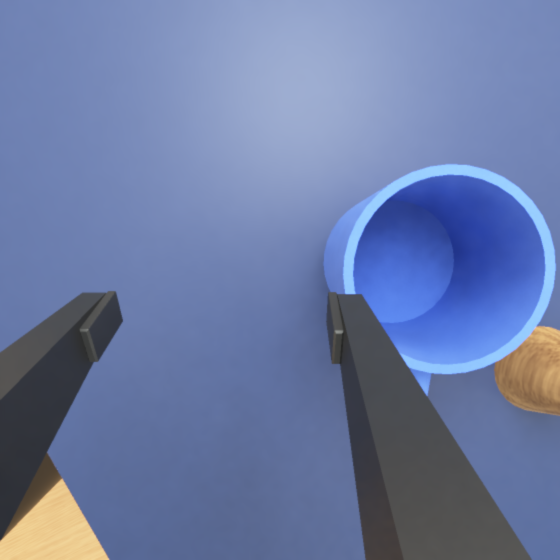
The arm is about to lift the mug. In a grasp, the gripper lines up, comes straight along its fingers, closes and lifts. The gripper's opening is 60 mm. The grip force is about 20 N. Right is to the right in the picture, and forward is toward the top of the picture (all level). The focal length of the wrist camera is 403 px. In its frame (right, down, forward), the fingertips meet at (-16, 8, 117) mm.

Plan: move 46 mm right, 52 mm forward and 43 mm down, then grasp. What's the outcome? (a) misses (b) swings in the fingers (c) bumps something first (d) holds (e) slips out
c
